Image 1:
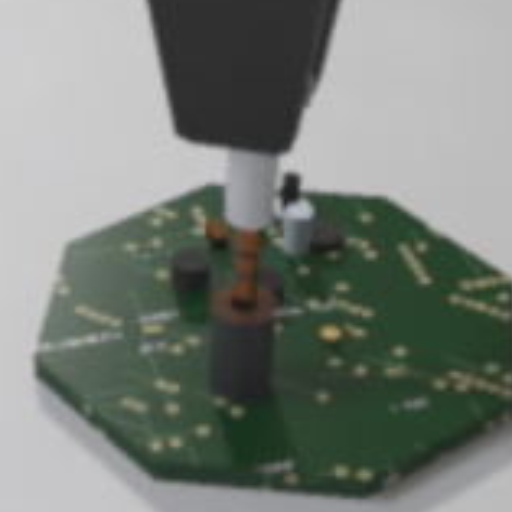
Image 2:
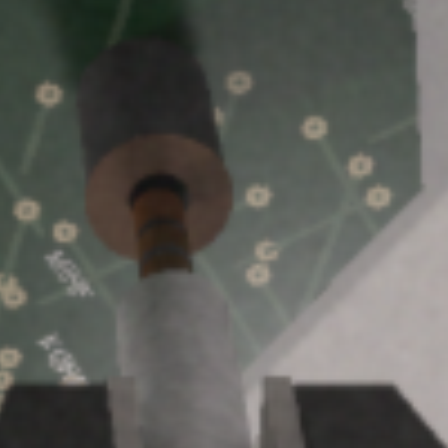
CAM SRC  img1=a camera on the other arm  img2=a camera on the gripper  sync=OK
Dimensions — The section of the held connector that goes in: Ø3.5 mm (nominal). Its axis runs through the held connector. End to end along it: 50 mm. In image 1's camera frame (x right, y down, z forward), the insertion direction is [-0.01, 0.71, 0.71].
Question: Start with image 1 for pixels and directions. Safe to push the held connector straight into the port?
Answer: Yes. It's lined up and straight, so guide it straight in.
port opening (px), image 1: x=244, y=303
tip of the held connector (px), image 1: x=245, y=296
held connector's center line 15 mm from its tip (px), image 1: x=250, y=209
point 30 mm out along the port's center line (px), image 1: x=253, y=125
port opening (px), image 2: x=159, y=199
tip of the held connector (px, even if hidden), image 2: x=157, y=207
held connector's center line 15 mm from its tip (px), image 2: x=174, y=328
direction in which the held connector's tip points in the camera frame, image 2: [0.00, -0.53, 0.85]
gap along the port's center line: 0.001 m
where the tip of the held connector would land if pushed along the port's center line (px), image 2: x=156, y=198
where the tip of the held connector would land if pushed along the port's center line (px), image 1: x=245, y=303
